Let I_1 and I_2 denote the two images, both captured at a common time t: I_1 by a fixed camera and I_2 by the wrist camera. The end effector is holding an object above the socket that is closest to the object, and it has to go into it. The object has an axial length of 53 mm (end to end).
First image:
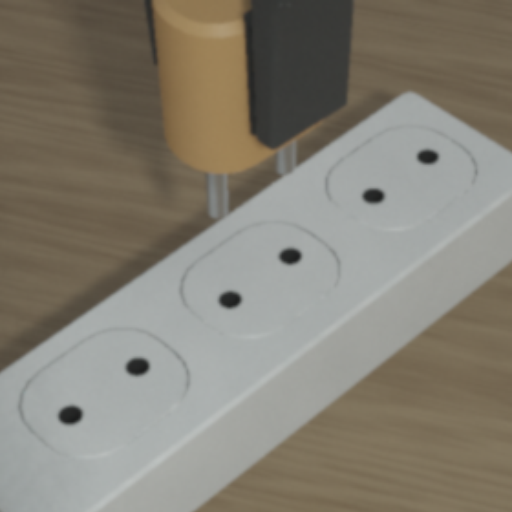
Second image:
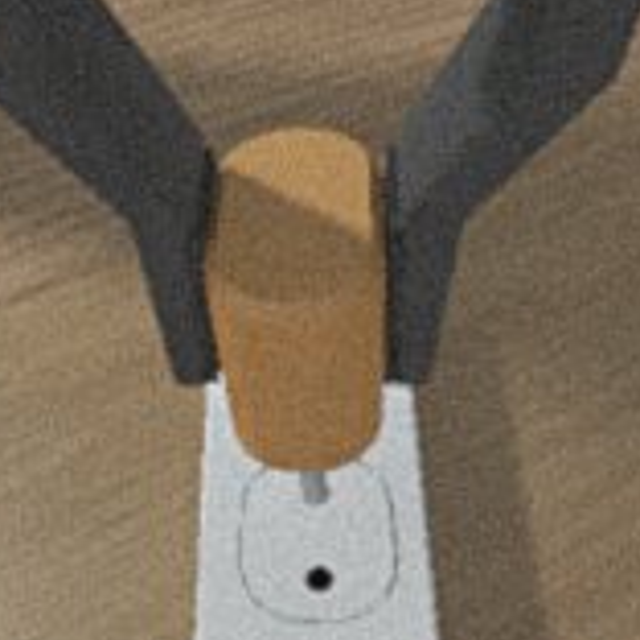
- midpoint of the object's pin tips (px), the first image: (251, 190)
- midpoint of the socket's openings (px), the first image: (260, 277)
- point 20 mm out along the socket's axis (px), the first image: (257, 212)
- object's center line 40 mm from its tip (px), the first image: (247, 32)
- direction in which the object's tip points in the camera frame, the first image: [0.01, 0.53, 0.85]
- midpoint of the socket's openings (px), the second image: (318, 534)
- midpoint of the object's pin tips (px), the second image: (315, 448)
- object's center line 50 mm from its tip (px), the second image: (296, 226)
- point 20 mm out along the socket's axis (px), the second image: (316, 477)
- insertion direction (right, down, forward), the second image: [0.00, 0.68, 0.73]
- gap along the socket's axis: 27.1 mm
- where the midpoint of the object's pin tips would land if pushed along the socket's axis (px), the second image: (317, 529)
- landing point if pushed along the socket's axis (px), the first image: (256, 280)
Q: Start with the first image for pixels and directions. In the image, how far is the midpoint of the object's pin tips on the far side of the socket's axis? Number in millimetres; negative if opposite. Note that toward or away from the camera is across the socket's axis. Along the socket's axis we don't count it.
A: -0.8
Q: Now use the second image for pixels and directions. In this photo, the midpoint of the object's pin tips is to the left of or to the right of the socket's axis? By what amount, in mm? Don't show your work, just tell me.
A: 0.0 mm
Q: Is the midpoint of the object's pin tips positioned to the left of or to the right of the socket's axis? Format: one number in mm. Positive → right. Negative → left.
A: 0.0
